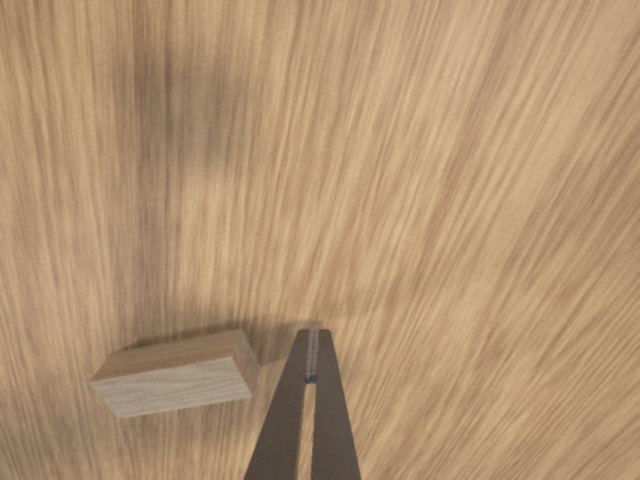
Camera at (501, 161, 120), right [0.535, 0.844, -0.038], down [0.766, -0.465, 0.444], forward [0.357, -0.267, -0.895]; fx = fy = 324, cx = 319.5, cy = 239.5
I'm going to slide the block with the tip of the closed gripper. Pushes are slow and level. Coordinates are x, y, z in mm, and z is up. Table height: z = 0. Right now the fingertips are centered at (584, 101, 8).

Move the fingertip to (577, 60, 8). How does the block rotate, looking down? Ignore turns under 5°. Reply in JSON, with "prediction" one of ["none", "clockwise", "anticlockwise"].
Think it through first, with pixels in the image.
The push goes from (314, 332) to (236, 356).
In the image, it goes mostly left.
The center of mass is at (178, 374).
The push's line passes through the center of mass.
Pushing left, through the center of mass, slides it with almost no turn.
Answer: {"prediction": "none"}
